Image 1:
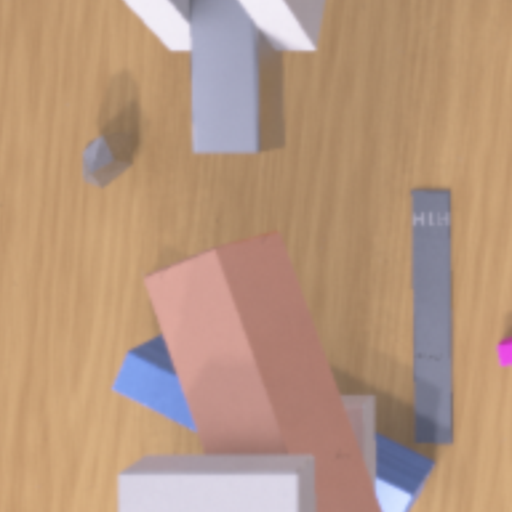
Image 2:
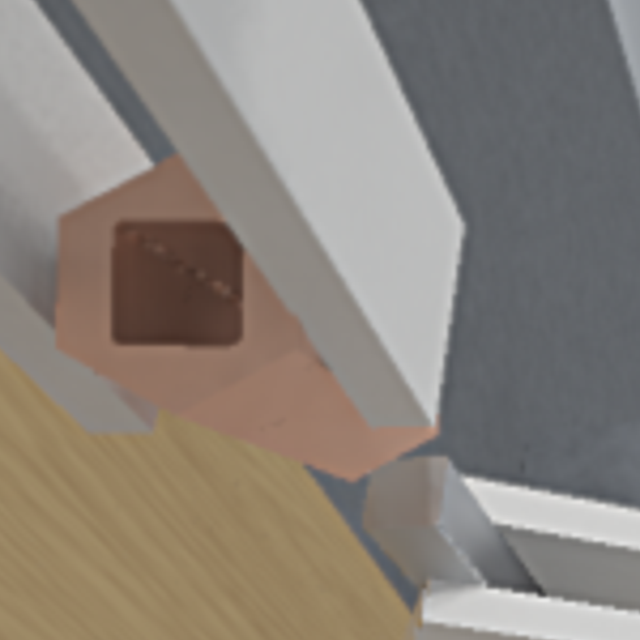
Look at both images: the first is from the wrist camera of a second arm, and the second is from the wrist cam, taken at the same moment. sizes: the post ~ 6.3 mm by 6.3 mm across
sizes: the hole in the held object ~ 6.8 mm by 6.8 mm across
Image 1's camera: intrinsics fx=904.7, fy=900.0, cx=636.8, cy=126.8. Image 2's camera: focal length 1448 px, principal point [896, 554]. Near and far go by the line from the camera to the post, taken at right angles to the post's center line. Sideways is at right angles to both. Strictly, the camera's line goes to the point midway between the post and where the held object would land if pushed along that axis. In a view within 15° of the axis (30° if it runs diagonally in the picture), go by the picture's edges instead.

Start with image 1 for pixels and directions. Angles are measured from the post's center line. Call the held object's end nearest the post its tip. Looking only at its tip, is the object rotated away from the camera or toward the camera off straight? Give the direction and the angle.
Away from the camera, 18°

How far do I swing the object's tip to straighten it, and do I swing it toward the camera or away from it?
18°, toward the camera

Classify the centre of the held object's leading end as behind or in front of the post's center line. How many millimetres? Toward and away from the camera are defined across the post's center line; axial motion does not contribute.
Behind, 2 mm

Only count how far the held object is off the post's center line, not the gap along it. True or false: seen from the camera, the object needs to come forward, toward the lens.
True

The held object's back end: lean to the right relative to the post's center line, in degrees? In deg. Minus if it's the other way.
16

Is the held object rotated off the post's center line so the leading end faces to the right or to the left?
Left

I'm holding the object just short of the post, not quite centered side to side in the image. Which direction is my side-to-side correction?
Rightward.
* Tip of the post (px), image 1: [240, 149]
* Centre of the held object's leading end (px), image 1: [212, 256]
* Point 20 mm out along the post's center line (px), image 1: [246, 351]
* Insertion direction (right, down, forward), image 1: [0.00, -1.00, -0.07]
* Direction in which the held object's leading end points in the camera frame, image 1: [-0.38, -0.92, 0.09]
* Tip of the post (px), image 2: [405, 492]
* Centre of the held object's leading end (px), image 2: [354, 388]
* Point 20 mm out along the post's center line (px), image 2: [293, 353]
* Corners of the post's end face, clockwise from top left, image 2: [372, 459], [448, 455], [438, 525], [360, 529]
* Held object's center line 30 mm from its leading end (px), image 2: [192, 291]
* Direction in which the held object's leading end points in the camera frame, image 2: [-0.08, 0.06, 1.00]
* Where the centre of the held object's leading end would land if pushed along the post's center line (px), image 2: [408, 458]
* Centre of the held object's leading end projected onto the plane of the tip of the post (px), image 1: [209, 149]

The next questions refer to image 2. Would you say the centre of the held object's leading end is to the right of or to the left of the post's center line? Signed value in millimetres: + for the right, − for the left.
2

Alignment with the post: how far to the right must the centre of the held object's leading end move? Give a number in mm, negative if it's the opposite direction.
-2
